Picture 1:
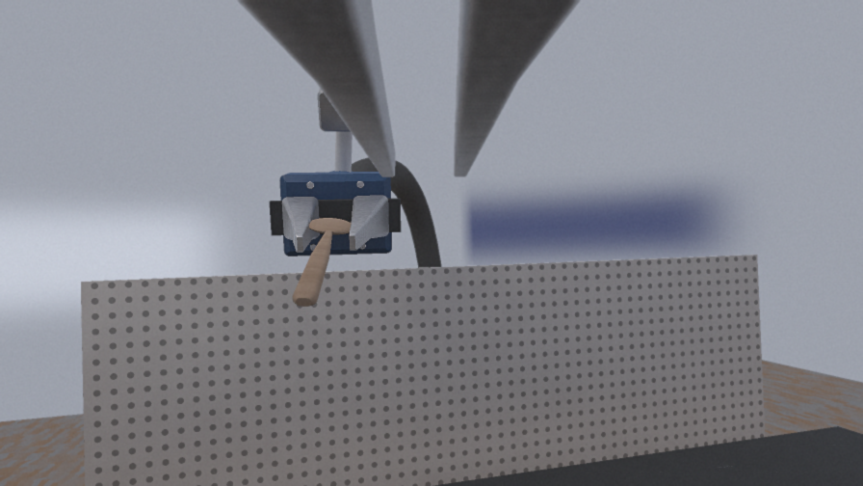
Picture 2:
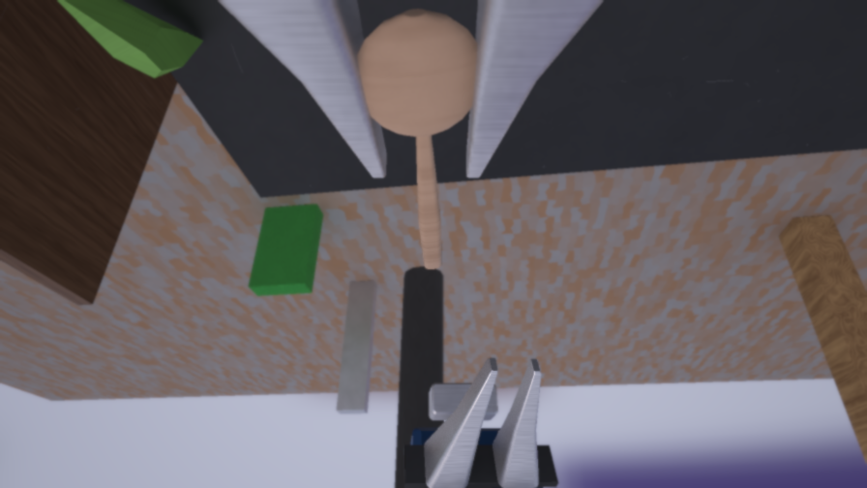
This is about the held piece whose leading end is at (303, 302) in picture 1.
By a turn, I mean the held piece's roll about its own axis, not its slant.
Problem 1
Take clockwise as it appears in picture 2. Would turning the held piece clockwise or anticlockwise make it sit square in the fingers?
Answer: clockwise
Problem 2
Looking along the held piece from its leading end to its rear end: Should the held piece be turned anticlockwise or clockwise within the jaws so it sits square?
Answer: anticlockwise
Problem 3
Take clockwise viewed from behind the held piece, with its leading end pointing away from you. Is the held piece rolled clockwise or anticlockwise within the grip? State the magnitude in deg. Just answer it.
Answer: 6 degrees anticlockwise
